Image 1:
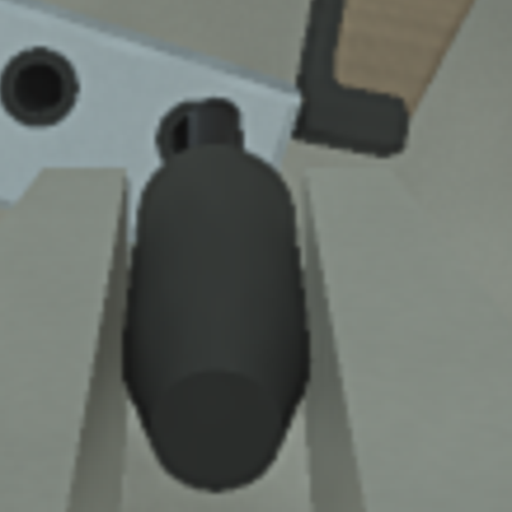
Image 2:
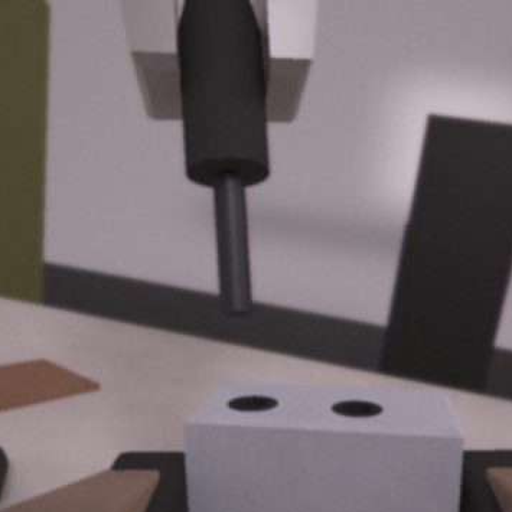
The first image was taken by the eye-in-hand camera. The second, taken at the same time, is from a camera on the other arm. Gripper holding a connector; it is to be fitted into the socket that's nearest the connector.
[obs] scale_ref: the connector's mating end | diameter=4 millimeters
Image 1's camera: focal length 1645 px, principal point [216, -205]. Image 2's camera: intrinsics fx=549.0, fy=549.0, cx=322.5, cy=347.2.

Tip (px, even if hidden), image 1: [216, 118]
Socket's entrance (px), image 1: [196, 140]
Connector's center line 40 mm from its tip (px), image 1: [216, 399]
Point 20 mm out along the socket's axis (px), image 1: [185, 167]
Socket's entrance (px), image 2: [252, 403]
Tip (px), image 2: [237, 317]
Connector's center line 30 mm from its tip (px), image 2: [222, 81]
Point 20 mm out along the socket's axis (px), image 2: [250, 251]
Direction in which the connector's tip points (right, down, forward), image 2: [0.07, 1.00, -0.06]
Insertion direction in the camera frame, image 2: [-0.01, 0.98, 0.22]
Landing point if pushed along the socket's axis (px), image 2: [239, 411]
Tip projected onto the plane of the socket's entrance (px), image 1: [219, 106]
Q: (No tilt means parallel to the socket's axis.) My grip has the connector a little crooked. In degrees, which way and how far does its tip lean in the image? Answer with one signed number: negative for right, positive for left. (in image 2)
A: -2°
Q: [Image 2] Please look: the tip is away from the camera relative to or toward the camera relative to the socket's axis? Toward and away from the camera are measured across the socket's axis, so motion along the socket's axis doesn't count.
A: Toward
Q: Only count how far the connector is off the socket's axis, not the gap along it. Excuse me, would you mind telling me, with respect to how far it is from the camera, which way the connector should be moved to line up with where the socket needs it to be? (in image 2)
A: Farther from the camera
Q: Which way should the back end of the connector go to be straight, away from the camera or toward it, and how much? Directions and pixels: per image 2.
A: Toward the camera, 16 degrees.
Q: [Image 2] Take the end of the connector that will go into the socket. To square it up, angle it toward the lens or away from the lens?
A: Away from the lens
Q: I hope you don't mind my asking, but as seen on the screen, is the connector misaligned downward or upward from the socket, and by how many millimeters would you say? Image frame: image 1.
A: Upward, 3 mm
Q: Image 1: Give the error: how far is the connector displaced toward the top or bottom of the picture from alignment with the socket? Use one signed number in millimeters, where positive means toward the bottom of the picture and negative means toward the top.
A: -3 mm
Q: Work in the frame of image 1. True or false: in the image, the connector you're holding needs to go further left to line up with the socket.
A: True
